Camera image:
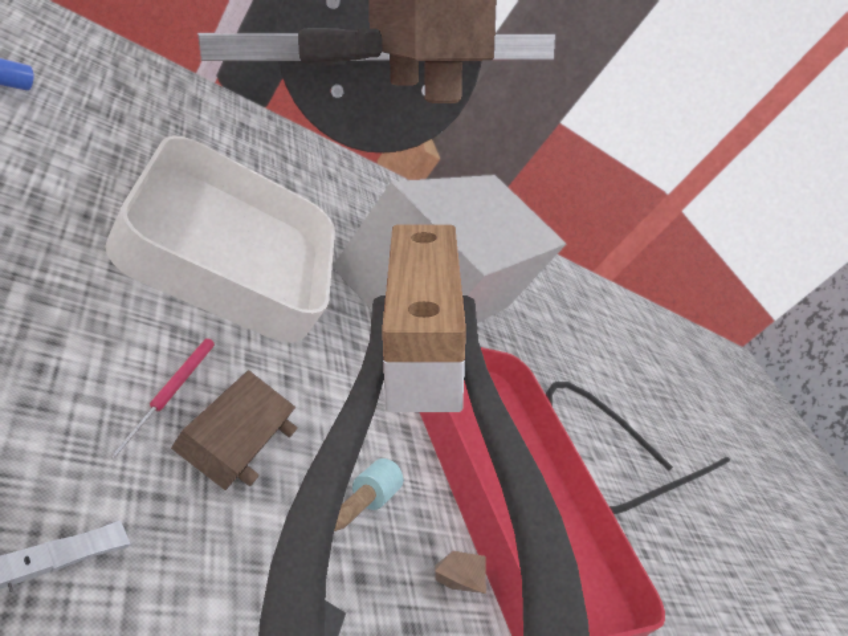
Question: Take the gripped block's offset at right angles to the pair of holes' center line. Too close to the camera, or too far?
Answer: Too close.
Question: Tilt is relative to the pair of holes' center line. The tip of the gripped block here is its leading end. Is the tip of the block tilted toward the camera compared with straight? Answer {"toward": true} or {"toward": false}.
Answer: {"toward": true}
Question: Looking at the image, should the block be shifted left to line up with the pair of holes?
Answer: No
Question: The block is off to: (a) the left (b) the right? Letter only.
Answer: a
